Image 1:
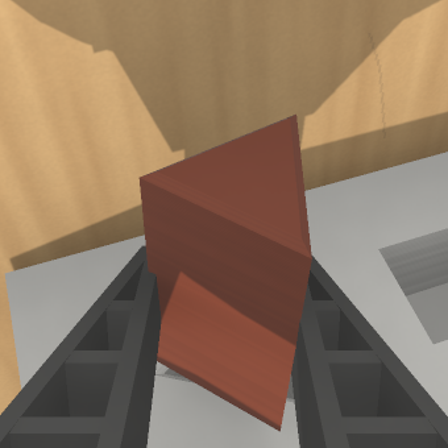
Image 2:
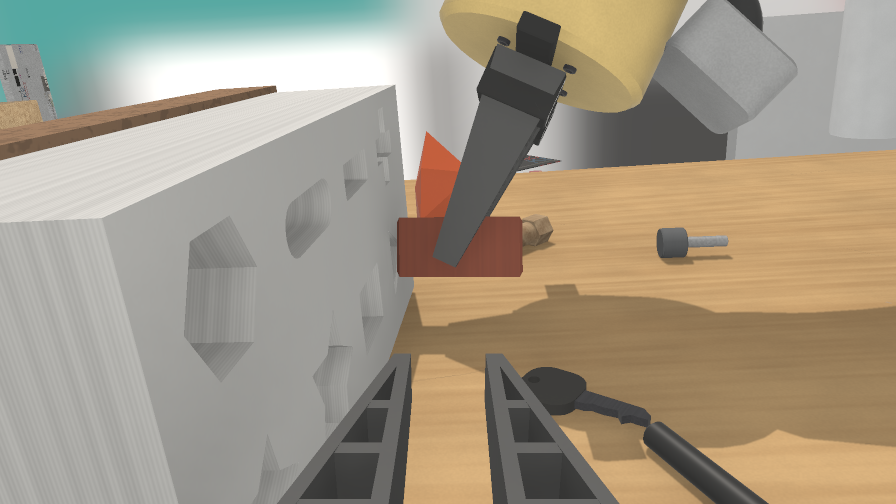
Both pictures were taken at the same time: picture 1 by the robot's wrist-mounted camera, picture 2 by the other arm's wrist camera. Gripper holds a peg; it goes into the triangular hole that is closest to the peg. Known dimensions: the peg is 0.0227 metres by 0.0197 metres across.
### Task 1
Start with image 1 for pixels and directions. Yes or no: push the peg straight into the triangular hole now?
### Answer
No. Roll the peg 18.7° anticlockwise, as seen from its tail end. Move the peg 0.7 mm to the right and 4.1 mm away from the viewer. Then slide it straight in.
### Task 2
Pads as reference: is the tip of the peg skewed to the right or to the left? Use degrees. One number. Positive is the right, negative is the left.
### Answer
-1.1
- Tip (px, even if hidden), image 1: (236, 365)
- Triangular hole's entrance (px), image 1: (241, 346)
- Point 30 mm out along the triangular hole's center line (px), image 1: (244, 248)
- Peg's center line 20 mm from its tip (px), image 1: (240, 300)
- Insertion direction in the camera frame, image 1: [0.00, 0.69, 0.72]
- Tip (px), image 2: (399, 247)
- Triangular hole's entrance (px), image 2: (395, 257)
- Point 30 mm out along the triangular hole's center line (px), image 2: (471, 254)
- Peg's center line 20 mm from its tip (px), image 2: (450, 246)
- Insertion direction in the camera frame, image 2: [-0.99, 0.04, 0.10]
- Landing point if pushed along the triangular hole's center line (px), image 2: (395, 247)
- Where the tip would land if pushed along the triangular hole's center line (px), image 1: (236, 369)
